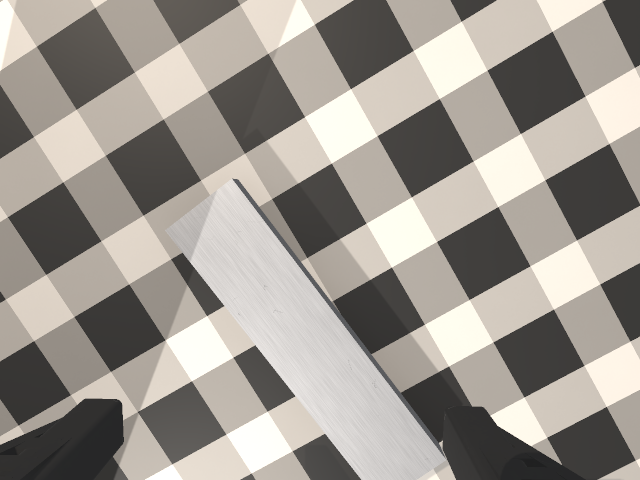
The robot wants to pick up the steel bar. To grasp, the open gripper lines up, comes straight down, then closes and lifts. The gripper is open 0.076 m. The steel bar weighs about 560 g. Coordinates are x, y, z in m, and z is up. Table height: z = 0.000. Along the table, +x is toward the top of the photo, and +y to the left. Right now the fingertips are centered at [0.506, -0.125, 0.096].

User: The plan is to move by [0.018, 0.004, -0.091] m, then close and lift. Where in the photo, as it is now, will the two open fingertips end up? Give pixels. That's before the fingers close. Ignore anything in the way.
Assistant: [209, 272] and [378, 275]

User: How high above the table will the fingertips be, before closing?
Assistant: 0.005 m

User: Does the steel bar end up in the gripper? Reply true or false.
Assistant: false
